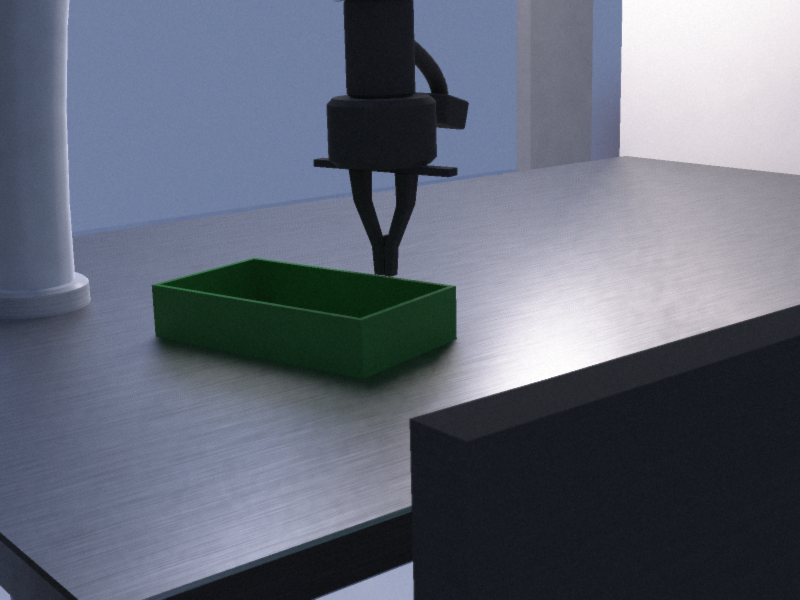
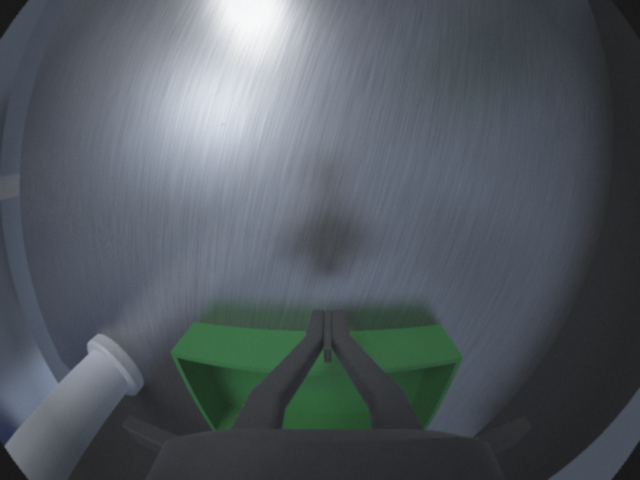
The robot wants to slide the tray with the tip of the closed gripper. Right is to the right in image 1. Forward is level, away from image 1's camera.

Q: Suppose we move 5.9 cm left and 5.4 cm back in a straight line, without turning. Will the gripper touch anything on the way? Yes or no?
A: Yes
